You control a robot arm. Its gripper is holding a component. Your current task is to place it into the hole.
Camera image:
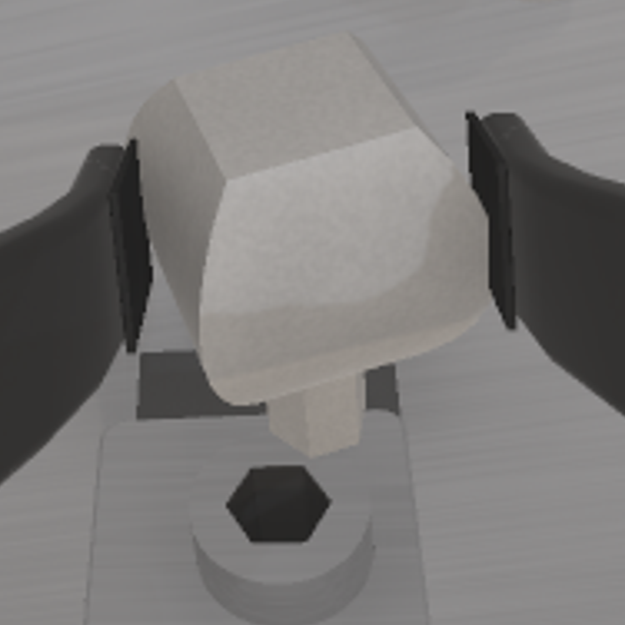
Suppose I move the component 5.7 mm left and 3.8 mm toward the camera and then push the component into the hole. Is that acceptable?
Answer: No. Twist the component 18° clockwise, as seen from its tail end. Then make that move, and guide it straight in.
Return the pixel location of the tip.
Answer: (318,419)
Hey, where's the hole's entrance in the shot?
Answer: (278,503)
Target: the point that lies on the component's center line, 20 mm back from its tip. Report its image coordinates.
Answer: (307,298)
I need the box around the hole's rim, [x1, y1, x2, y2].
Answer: [230, 466, 327, 542]
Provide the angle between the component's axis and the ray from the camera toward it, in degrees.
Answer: 39°
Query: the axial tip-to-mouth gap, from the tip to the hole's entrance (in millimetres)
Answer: 10.0 mm
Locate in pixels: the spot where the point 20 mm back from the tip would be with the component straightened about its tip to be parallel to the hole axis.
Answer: (307,298)
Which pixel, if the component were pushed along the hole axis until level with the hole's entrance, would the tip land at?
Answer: (323,473)
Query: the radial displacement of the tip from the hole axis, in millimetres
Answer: 6.9 mm
